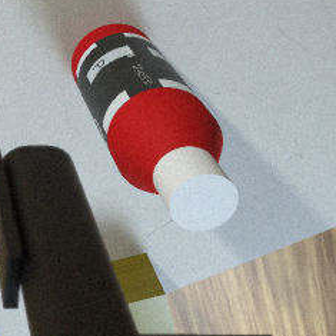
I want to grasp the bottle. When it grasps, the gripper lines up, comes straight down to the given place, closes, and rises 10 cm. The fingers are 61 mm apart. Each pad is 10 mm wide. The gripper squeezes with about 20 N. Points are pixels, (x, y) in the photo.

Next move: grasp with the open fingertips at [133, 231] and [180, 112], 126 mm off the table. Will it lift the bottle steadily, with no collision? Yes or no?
No
